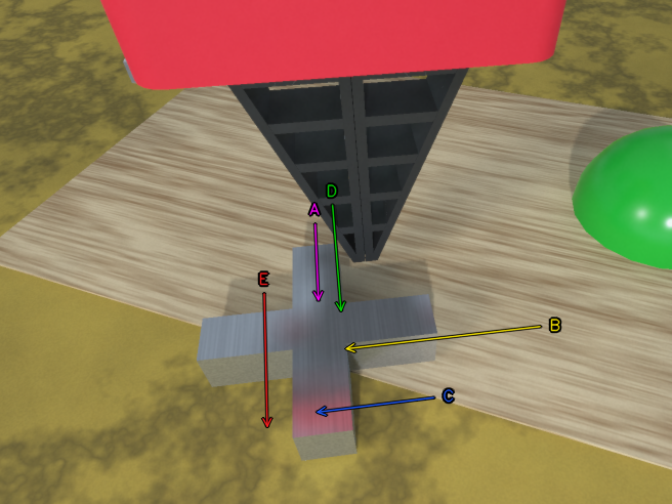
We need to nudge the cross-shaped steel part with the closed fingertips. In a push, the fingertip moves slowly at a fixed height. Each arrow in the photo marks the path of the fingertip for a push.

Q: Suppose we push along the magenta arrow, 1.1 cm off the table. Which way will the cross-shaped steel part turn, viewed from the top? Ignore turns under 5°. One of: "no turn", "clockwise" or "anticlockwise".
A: no turn
